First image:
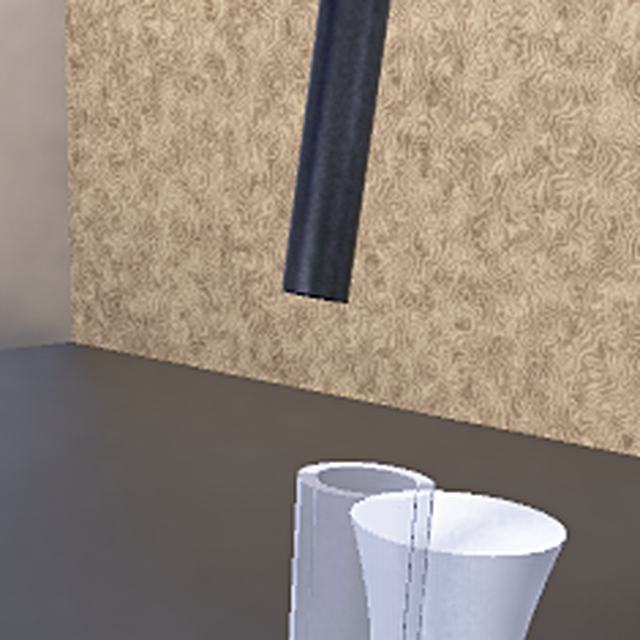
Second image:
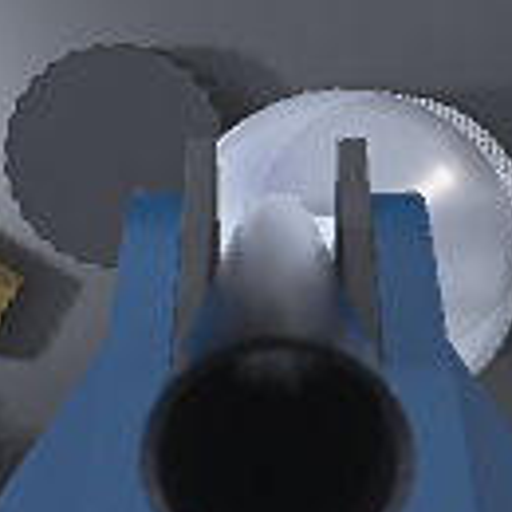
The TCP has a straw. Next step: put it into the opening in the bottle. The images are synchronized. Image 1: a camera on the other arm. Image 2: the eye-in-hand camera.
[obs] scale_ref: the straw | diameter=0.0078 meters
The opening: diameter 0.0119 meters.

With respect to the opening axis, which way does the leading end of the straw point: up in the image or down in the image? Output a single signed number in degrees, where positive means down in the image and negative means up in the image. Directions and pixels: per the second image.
1

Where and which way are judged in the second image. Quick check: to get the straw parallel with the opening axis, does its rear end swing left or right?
left

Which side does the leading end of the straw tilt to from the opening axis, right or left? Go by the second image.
left

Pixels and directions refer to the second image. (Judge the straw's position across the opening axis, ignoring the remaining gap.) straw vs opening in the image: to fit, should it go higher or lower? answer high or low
low

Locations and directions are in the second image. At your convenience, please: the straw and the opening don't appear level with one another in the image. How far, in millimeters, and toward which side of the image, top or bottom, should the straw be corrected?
Toward the bottom, 10 mm
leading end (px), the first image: (314,296)
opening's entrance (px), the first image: (366,479)
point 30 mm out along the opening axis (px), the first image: (386,204)
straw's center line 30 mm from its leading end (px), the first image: (353,15)
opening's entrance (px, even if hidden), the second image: (286,301)
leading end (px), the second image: (277,231)
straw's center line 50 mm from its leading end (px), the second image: (277,279)
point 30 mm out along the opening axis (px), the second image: (229,340)
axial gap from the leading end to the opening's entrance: 19 mm
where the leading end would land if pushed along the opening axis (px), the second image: (307,218)
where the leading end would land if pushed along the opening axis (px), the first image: (306,460)

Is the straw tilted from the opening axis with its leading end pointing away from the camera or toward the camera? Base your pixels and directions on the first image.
toward

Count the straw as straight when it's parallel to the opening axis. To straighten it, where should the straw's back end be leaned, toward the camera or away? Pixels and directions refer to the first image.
It should be leaned toward the camera.

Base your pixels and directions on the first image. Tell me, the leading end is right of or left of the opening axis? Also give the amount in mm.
left, 7 mm

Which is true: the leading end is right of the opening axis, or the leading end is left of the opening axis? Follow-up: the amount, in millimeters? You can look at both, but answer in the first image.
left, 7 mm
